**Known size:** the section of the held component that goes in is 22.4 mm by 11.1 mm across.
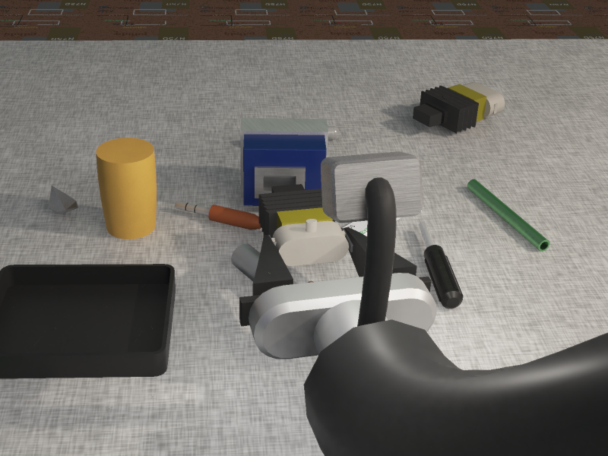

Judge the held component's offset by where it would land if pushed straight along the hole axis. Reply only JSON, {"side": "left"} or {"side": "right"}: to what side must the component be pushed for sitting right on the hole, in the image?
{"side": "left"}
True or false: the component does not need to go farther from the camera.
False
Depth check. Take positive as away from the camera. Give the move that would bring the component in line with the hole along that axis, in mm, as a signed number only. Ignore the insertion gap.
+2.2
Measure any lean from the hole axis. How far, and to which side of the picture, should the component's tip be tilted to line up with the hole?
11° to the right
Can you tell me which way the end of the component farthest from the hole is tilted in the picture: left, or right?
Right
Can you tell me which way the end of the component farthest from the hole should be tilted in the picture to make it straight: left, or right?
Left
